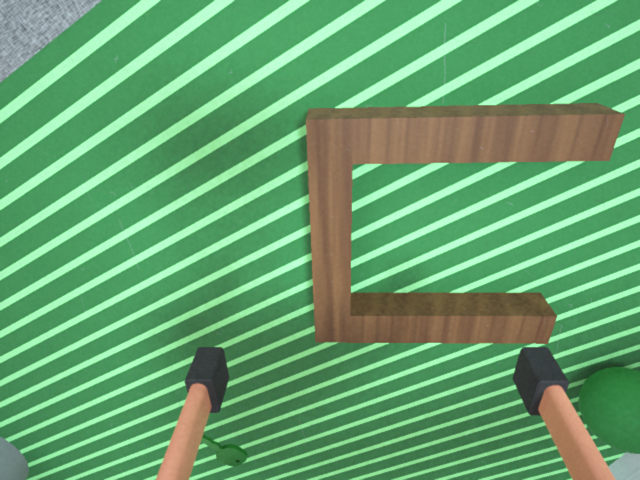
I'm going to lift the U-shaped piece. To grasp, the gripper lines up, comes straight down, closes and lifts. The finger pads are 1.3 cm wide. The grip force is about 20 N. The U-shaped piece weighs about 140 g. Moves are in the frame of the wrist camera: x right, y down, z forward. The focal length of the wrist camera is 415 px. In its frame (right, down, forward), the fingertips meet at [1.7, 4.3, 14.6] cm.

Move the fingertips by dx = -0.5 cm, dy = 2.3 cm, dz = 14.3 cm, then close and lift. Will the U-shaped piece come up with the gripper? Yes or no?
No

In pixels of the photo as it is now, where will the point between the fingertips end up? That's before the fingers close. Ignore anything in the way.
[338, 334]
